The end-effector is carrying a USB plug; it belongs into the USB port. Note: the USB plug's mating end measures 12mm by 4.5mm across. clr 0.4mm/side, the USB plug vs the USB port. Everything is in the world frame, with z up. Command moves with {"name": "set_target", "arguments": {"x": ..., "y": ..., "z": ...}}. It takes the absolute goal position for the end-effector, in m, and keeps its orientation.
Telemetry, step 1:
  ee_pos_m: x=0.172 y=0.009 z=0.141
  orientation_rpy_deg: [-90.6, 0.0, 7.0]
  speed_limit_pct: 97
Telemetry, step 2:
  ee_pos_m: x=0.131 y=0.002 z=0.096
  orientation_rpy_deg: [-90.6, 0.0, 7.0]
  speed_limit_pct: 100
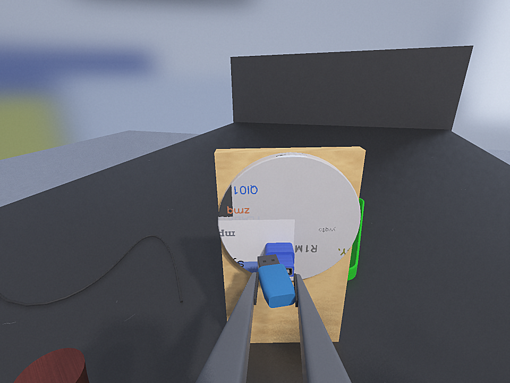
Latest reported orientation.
[-90.6, 0.0, 7.0]

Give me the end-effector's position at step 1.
x=0.172 y=0.009 z=0.141
